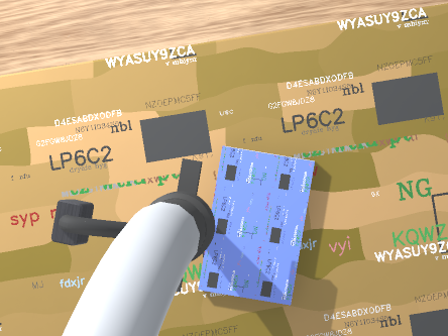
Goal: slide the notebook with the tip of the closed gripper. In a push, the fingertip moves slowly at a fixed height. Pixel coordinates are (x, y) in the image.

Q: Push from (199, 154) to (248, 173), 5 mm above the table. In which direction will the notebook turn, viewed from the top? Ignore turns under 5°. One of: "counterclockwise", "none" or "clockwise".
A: clockwise
